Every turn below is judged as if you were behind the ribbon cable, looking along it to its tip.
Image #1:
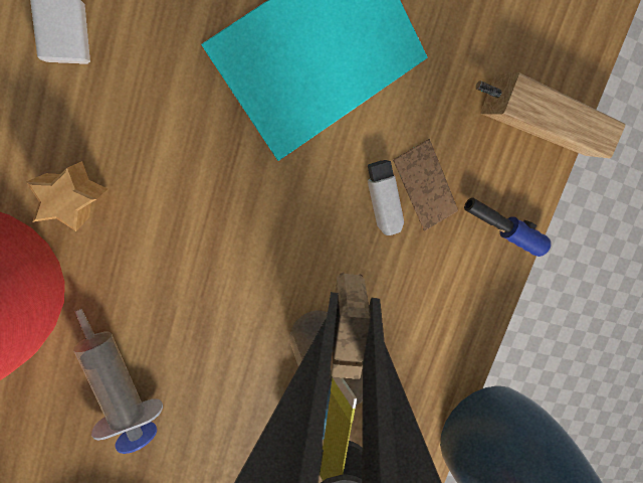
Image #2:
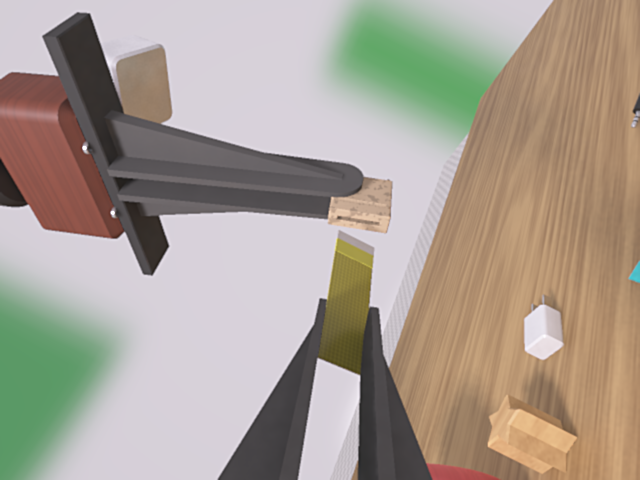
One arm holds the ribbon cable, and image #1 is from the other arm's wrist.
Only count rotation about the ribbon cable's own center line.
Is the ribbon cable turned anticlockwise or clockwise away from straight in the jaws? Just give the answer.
Clockwise

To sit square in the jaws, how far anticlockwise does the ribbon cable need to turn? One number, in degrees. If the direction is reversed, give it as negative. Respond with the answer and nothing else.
+24.1
